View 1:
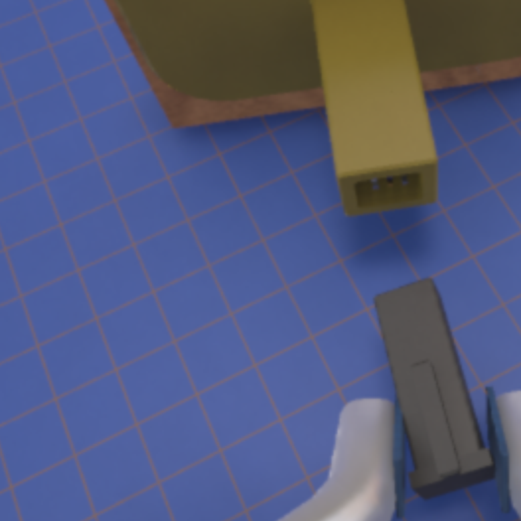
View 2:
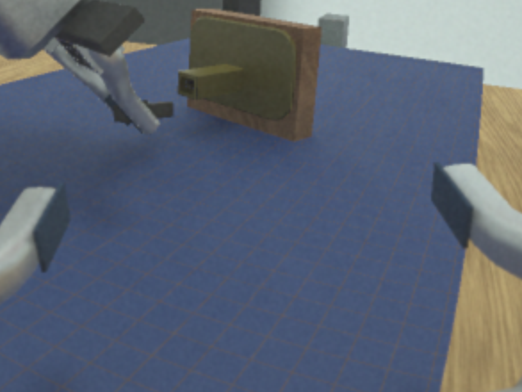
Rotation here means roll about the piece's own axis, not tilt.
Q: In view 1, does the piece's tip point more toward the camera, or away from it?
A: away
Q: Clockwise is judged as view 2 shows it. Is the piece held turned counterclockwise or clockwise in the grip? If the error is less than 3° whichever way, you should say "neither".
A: counterclockwise
